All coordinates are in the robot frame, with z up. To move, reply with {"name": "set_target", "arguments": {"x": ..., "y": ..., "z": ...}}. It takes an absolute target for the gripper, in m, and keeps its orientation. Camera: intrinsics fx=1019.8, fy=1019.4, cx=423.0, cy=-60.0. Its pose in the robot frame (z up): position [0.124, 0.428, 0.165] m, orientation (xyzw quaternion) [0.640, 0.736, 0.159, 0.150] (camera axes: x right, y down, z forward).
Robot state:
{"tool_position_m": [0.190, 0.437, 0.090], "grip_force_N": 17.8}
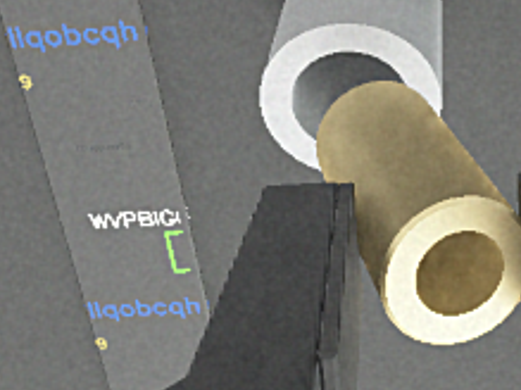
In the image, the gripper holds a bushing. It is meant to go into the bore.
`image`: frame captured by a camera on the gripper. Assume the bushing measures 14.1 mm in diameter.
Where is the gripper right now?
[0.190, 0.437, 0.090]

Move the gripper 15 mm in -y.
{"name": "set_target", "arguments": {"x": 0.190, "y": 0.422, "z": 0.090}}

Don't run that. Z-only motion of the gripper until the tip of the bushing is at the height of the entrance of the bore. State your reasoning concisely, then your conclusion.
Now at [0.190, 0.437, 0.090]
Move by [0.000, 0.000, -0.008]
x: 0.190 + 0.000 = 0.190
y: 0.437 + 0.000 = 0.437
z: 0.090 - 0.008 = 0.082
Final answer: {"name": "set_target", "arguments": {"x": 0.190, "y": 0.437, "z": 0.082}}
